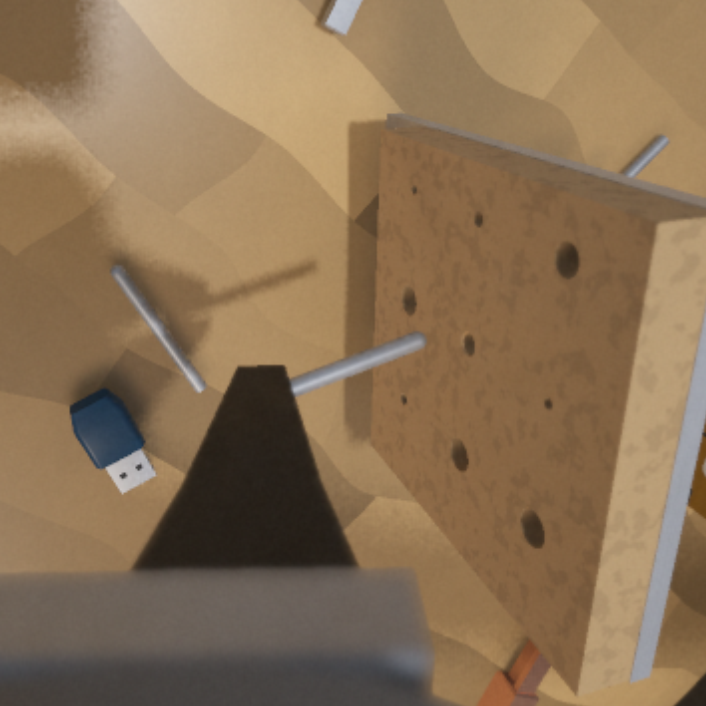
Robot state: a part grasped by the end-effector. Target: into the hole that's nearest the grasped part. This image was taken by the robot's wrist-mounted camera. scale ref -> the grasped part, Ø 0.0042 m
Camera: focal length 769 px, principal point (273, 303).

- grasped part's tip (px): (425, 337)
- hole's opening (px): (468, 344)
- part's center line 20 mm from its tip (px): (342, 368)
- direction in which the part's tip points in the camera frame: [0.93, -0.33, 0.19]
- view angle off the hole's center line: 60°
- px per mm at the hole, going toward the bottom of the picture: 4.5
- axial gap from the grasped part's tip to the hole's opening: 10.3 mm
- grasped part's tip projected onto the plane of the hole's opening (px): (466, 330)
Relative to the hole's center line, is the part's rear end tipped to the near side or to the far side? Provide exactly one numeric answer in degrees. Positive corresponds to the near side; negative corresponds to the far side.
-6
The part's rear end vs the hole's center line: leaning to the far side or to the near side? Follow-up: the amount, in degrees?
far side, 6°
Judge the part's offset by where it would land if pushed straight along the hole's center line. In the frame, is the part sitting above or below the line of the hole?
Above
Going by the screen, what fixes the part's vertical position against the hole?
Bring it lower
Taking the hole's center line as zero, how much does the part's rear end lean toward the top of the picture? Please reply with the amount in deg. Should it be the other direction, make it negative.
-11
